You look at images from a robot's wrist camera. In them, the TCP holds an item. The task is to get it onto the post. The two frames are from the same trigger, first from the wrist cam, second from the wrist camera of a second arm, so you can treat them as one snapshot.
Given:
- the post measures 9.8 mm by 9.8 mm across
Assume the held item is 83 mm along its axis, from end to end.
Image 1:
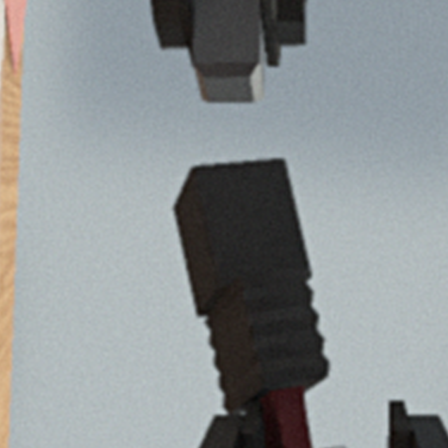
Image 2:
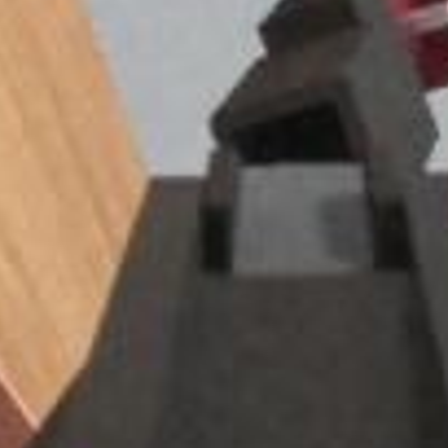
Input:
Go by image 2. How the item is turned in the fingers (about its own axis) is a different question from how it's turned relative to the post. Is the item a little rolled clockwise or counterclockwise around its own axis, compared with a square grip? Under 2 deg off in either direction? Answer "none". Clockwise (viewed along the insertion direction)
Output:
clockwise
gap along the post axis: 15 mm
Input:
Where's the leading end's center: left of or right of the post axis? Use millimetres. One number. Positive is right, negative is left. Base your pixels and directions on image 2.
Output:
0
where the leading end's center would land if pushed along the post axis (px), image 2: (301, 217)
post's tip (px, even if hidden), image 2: (302, 215)
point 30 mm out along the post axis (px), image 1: (225, 282)
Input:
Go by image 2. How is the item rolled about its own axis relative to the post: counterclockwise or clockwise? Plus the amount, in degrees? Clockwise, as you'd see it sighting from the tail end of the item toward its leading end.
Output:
20 deg clockwise
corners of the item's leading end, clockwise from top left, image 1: (190, 164), (287, 156), (259, 199), (171, 208)
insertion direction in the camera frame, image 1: [0.01, -0.99, 0.15]
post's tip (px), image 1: (229, 90)
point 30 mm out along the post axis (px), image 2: (301, 121)
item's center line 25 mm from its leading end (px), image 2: (353, 81)
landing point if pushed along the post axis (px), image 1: (229, 90)
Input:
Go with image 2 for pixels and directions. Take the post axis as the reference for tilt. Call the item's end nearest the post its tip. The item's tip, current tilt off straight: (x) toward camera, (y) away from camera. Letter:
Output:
y
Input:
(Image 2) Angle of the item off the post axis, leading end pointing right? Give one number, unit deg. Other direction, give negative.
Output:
-13
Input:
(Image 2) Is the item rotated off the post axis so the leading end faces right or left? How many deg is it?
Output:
13 deg left
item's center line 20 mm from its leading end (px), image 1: (256, 313)
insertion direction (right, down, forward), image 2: [-0.04, 0.33, -0.94]
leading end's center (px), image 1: (227, 183)
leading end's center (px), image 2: (301, 166)
